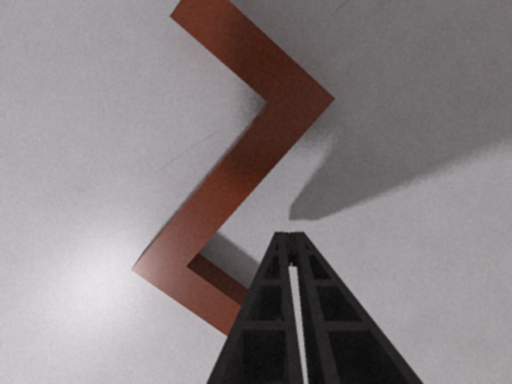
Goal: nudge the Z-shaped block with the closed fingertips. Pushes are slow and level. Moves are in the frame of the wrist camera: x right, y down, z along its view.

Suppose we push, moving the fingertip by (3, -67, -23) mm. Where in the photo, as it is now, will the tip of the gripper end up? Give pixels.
(303, 46)

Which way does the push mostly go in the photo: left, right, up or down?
up

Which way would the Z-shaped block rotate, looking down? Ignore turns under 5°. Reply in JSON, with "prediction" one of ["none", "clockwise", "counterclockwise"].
{"prediction": "counterclockwise"}
